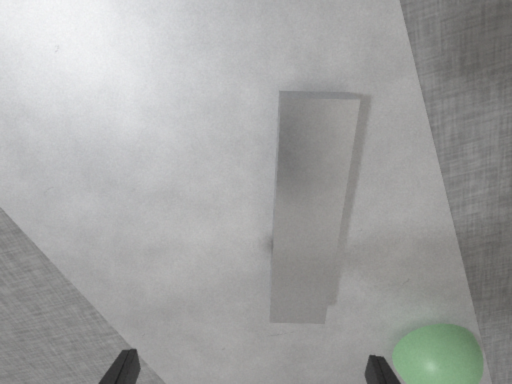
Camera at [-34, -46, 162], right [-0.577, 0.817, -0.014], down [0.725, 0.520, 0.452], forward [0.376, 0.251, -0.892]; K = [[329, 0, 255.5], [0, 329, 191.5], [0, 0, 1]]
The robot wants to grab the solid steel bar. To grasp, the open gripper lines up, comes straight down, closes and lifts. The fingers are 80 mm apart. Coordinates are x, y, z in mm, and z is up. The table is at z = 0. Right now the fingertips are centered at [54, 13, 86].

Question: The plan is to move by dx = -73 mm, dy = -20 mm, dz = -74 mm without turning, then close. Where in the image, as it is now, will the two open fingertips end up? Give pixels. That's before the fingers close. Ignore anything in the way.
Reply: [224, 109] and [400, 113]

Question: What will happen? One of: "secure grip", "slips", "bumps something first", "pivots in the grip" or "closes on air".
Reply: pivots in the grip
